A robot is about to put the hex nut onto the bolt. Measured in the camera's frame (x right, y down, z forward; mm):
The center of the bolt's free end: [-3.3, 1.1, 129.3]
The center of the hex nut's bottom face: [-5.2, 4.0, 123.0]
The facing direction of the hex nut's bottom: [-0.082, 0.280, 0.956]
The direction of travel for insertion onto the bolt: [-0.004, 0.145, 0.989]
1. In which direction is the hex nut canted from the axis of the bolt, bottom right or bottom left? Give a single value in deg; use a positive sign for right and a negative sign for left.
-4

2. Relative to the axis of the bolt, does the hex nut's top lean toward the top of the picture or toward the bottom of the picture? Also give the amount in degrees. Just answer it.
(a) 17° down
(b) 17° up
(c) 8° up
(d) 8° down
c

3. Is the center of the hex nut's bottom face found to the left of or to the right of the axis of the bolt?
left

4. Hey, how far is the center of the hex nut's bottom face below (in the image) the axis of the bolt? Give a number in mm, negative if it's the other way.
4
